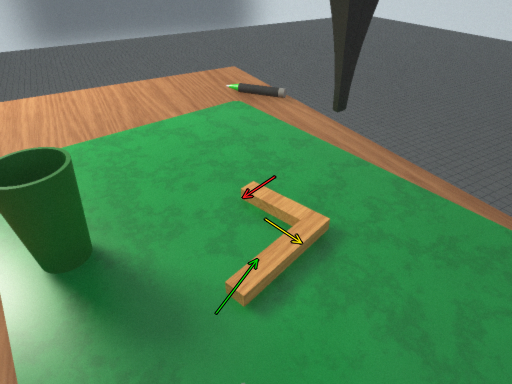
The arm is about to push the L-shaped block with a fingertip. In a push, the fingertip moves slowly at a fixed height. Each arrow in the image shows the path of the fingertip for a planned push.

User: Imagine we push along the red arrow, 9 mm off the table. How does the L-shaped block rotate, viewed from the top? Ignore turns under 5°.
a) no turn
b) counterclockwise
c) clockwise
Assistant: b
